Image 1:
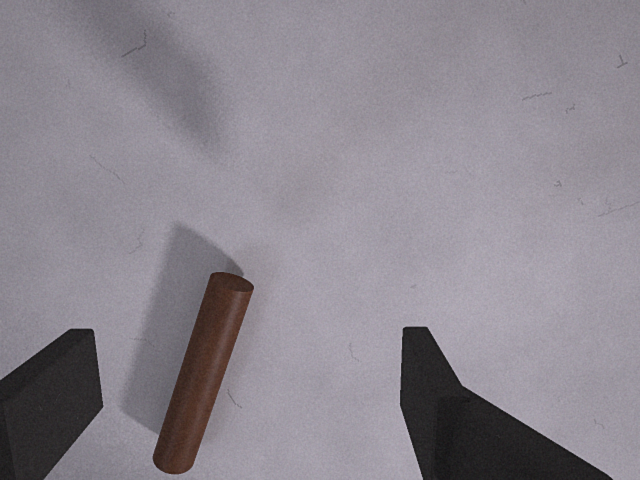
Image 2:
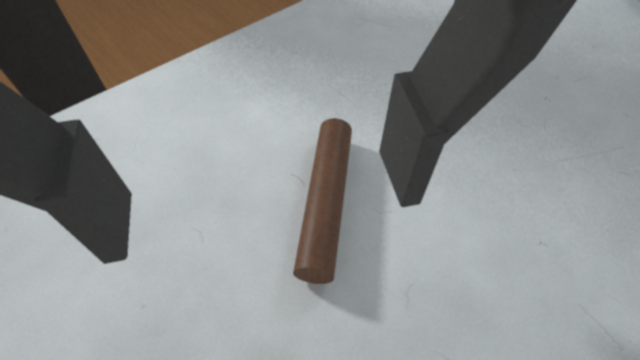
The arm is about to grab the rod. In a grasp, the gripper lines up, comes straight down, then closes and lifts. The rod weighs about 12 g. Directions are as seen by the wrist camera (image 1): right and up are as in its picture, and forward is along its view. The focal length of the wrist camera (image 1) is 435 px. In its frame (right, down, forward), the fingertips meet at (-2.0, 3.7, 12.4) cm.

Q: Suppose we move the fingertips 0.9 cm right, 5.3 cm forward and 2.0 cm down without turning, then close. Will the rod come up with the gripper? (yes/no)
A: no

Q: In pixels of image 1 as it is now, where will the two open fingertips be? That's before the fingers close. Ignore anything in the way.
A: (186, 379) and (398, 378)

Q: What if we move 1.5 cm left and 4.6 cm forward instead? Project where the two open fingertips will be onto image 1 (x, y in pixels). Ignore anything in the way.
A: (121, 333) and (341, 332)

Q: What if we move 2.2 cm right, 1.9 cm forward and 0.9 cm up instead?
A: (194, 324) and (455, 322)
